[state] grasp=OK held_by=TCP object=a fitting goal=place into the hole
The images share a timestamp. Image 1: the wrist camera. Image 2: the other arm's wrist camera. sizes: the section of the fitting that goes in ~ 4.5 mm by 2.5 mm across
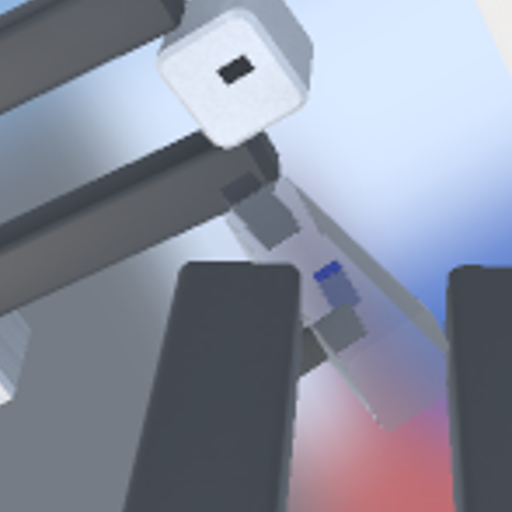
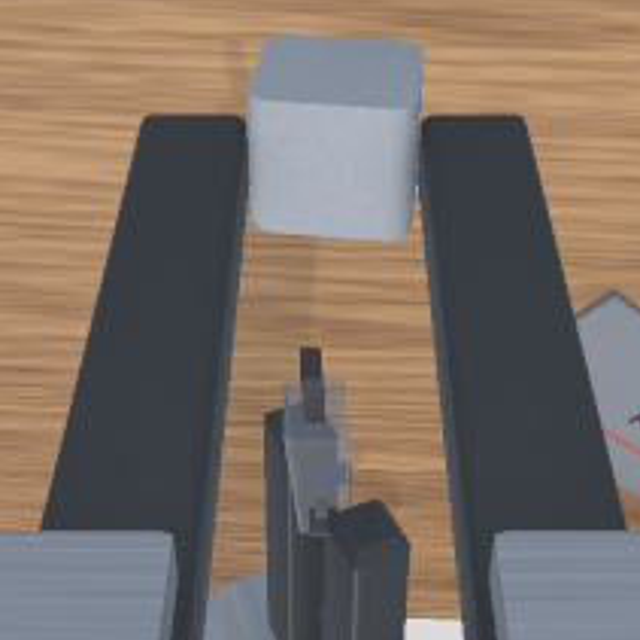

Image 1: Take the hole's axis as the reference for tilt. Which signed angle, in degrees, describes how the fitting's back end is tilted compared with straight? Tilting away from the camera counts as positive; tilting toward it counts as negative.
-18°
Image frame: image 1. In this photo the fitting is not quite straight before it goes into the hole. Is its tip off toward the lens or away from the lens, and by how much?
Away from the lens, 18°
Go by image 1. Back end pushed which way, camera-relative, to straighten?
Away from the camera.
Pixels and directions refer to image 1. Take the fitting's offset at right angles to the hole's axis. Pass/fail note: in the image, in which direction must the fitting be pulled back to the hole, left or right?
Left
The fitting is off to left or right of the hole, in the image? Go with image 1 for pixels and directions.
Right
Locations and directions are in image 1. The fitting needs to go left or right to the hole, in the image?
Left
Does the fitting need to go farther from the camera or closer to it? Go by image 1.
Closer to the camera, by 3 mm.
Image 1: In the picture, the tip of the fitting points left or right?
left
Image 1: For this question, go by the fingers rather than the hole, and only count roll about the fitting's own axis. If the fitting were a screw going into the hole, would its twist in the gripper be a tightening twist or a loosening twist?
It would be a loosening twist of 28 degrees.
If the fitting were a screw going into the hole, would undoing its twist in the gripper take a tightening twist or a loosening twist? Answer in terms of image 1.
It would take a tightening twist of 28 degrees.
